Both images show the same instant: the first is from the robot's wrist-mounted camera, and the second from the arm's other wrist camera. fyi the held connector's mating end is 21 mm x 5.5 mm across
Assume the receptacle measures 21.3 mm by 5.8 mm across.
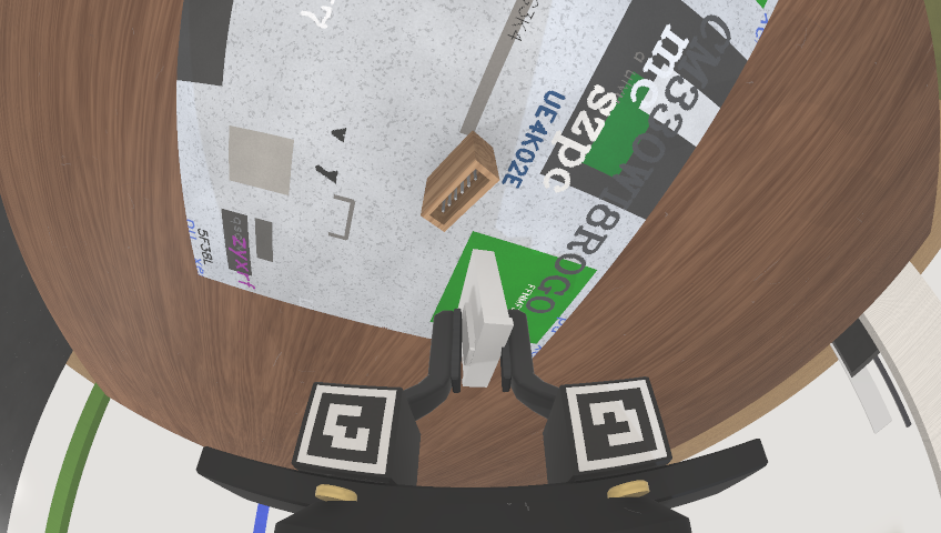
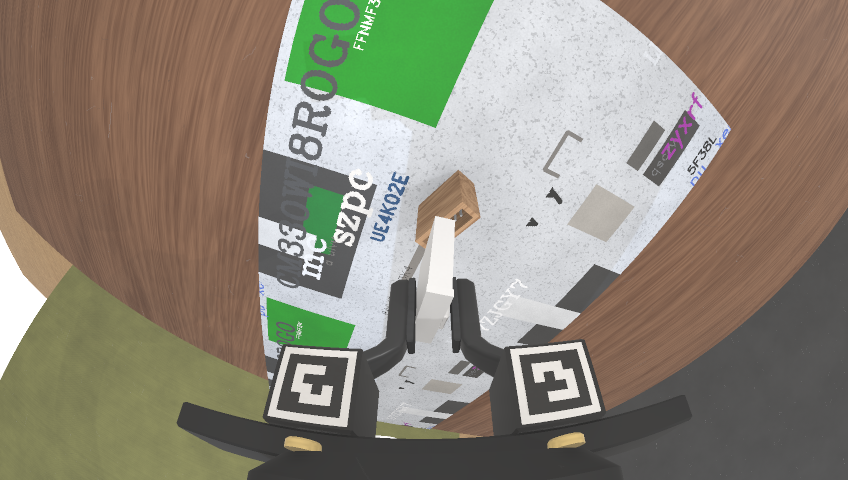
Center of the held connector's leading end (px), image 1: [474, 281]
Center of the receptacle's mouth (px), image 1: [458, 198]
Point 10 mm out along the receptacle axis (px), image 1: [458, 216]
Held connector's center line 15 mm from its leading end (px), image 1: [480, 321]
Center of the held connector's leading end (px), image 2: [436, 244]
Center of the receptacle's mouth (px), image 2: [446, 229]
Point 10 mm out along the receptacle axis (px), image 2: [447, 247]
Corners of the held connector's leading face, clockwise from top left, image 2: [435, 215], [455, 219], [437, 268], [420, 265]
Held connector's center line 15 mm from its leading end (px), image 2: [432, 284]
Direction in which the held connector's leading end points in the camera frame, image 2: [0.10, -0.68, 0.72]
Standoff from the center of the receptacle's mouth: 23.1 mm
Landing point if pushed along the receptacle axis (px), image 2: [436, 201]
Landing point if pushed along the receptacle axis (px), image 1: [472, 230]
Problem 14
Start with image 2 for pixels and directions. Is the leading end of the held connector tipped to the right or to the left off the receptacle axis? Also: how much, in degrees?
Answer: Right, 4°
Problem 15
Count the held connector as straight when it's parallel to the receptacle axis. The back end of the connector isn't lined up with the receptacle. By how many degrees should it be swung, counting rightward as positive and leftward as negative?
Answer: +4°
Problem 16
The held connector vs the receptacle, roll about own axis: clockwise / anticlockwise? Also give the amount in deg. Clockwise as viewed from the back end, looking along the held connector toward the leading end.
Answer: Anticlockwise, 30°
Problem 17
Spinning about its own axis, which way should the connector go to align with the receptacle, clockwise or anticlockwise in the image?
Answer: It should go clockwise.
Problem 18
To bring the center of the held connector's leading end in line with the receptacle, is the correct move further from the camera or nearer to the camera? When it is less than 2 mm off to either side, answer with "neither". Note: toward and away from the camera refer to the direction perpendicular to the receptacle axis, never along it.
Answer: Further
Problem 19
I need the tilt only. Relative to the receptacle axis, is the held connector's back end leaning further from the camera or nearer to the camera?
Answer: Further
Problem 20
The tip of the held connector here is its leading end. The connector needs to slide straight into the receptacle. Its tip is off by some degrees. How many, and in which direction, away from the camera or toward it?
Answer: 4 degrees, toward the camera.
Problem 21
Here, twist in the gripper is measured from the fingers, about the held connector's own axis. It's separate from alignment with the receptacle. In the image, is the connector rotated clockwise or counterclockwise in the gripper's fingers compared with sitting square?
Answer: clockwise
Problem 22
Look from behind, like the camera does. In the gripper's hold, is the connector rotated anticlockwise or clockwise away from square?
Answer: It's rotated clockwise by 13 degrees.
